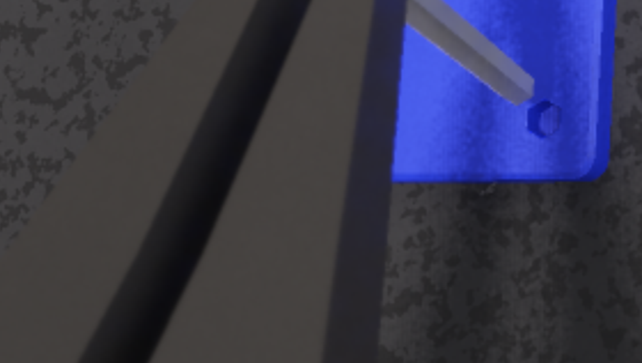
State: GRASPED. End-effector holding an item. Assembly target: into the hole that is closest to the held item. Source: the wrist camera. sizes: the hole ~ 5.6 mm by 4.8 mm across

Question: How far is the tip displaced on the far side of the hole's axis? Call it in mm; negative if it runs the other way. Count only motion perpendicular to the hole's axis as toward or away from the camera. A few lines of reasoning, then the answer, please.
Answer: Tip at (518, 88), hole at (543, 118)
Gap along the axis ≈ 10.3 mm
Pushed straight in, it lands at (543, 96)
Its miss has a component of 7.1 px away from the camera
Scale that way ≈ 6.59 px/mm
Offset = 7.1 / 6.59 = 1.1 mm
Answer: 1.1

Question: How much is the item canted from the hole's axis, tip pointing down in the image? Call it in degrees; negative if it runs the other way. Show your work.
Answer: Tip at (518, 88)
30 mm back along its center line: (451, 34)
If it were straight, that would be at (431, 59)
The difference has a component of 30.8 px up in the image
At about 8.73 px/mm, that's 30.8 / 8.73 = 3.5 mm
Its tail end leans asin(3.5 / 30) = 7° that way, so its tip points down in the image
Answer: 7

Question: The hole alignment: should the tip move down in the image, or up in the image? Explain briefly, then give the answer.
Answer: Tip at (518, 88), hole at (543, 118)
Gap along the axis ≈ 10.3 mm
Pushed straight in, it lands at (543, 96)
Its miss has a component of 21.2 px up in the image
Scale that way ≈ 7.19 px/mm
Offset = 21.2 / 7.19 = 2.9 mm
Answer: Down

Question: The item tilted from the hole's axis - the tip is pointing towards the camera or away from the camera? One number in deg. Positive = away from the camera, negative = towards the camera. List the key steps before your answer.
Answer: Tip at (518, 88)
30 mm back along its center line: (451, 34)
If it were straight, that would be at (431, 59)
The difference has a component of 9.5 px towards the camera
At about 7.89 px/mm, that's 9.5 / 7.89 = 1.2 mm
Its tail end leans asin(1.2 / 30) = 2° that way, so its tip points away from the camera
Answer: 2
